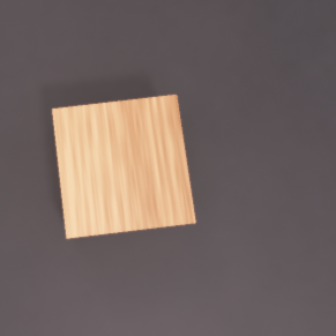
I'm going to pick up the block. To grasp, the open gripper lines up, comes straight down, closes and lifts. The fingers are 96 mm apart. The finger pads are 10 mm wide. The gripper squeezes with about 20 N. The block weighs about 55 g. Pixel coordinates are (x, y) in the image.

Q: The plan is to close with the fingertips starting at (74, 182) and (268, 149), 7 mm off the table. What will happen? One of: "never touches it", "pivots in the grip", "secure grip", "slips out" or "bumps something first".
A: bumps something first
